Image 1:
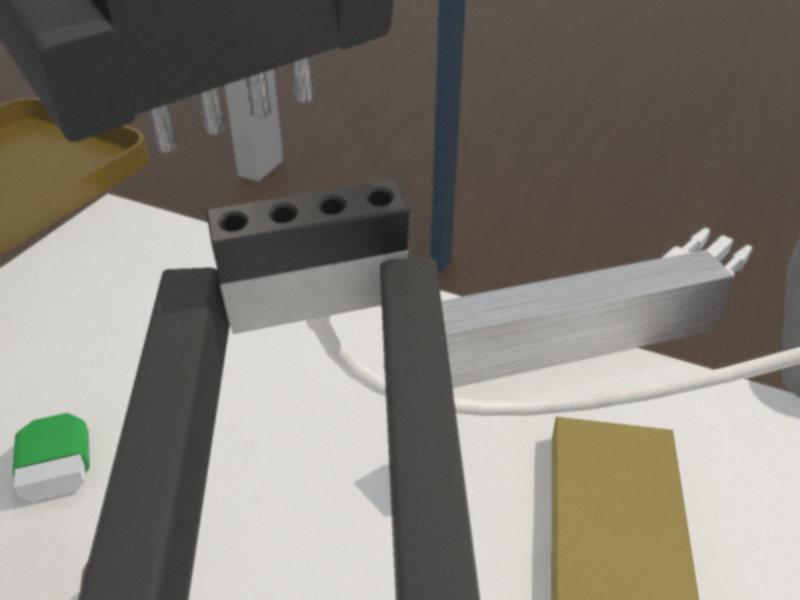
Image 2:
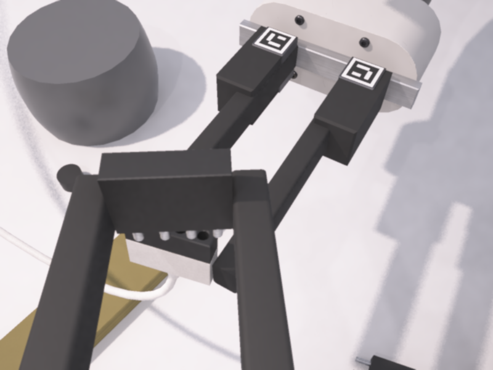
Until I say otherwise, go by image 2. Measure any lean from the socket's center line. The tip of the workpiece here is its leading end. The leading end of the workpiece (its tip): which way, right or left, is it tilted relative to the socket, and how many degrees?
Right, 3°
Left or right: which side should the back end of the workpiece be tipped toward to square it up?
Right
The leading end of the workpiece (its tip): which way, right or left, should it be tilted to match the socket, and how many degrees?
Left, 3°
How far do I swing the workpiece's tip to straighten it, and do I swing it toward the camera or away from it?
6°, toward the camera
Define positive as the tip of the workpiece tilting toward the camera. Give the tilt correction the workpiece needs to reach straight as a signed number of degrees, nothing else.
6
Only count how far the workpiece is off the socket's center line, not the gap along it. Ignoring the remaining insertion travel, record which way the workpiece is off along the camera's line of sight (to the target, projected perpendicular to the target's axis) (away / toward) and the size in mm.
Toward, 13 mm
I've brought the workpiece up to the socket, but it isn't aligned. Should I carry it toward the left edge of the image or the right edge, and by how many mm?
The left edge, 2 mm
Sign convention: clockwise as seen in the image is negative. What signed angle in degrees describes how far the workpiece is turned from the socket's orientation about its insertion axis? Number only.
21
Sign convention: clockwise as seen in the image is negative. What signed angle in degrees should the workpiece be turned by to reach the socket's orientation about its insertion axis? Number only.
-21
